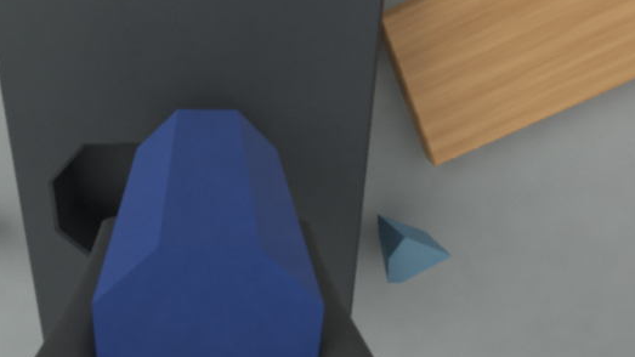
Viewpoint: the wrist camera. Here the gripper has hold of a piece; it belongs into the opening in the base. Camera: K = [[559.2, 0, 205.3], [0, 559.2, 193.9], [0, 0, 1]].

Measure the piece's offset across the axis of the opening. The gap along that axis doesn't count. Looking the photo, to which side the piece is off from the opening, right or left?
Right
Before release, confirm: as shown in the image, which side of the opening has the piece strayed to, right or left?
Right
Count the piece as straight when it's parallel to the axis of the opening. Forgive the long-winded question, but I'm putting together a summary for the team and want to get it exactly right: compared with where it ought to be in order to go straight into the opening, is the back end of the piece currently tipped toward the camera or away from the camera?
Away
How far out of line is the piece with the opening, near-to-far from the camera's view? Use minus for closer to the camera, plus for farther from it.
-21.1 mm
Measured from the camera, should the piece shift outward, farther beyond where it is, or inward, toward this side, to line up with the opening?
Outward
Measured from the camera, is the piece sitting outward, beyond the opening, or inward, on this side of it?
Inward
